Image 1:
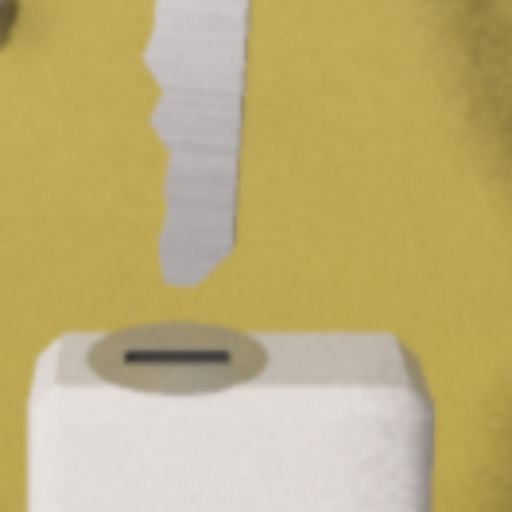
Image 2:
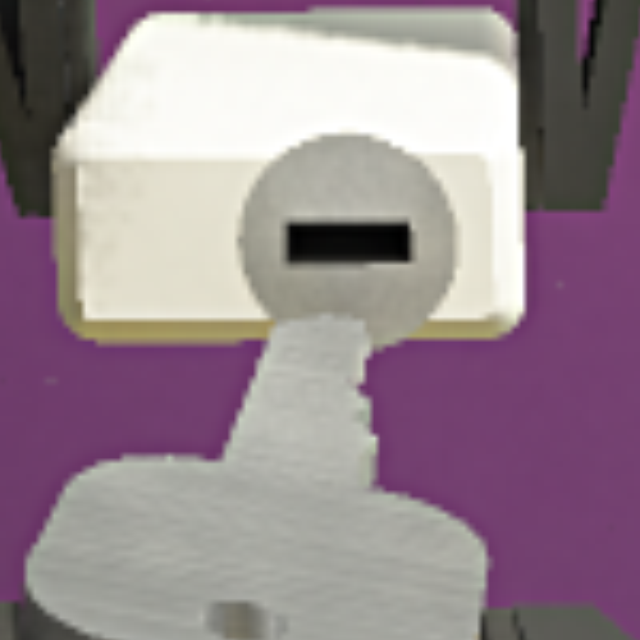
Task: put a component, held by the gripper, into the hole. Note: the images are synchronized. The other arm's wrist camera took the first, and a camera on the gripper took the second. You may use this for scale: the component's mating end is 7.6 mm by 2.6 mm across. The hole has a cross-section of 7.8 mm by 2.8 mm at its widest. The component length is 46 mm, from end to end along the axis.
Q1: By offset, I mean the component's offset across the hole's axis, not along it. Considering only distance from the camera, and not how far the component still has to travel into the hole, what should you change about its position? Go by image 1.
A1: Move it closer to the camera
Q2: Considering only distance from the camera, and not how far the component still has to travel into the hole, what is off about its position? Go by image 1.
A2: It is too far from the camera
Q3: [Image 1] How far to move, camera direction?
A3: 4.6 mm toward the camera.
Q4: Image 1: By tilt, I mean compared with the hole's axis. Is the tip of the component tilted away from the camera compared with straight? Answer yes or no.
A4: no
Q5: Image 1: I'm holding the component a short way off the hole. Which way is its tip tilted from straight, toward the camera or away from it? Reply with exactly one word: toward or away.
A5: toward
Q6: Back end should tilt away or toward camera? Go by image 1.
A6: toward
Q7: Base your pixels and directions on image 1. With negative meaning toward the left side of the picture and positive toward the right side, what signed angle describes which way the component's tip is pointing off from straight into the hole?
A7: -3.4°
